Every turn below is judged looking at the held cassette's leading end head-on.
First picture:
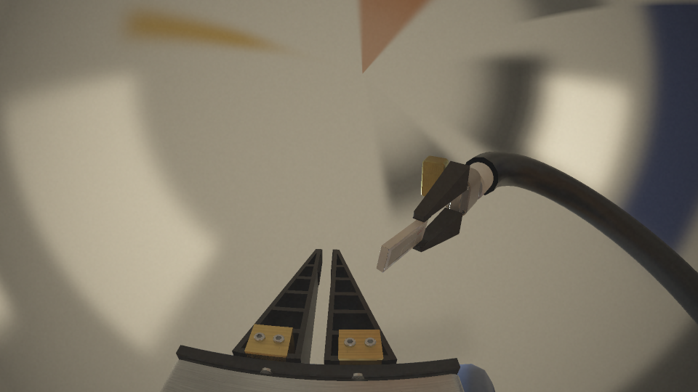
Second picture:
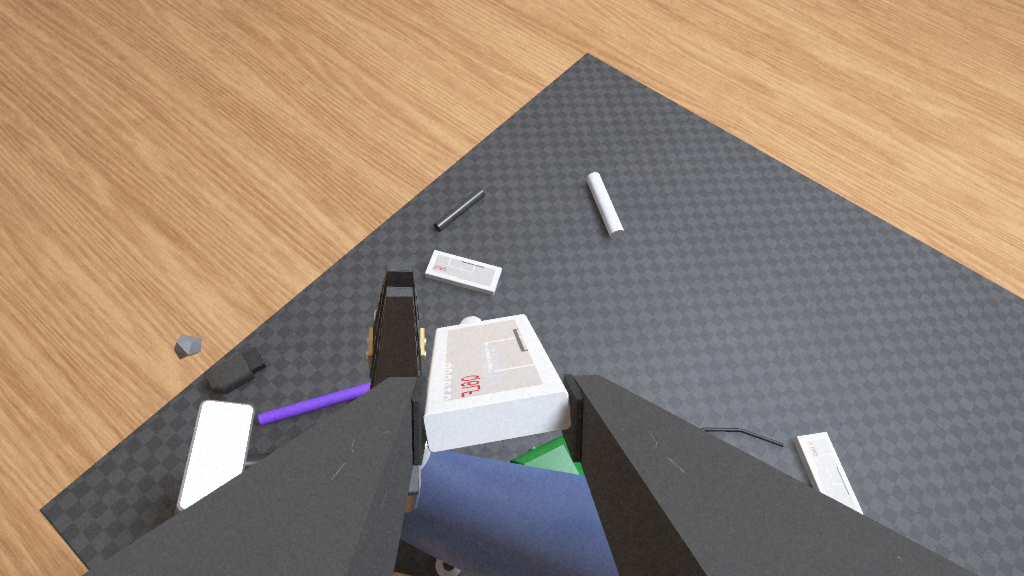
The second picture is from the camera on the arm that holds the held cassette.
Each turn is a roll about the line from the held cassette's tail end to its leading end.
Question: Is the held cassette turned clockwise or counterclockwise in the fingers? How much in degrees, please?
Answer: 9° clockwise
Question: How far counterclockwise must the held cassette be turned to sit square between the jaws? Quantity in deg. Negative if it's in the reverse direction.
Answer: 9
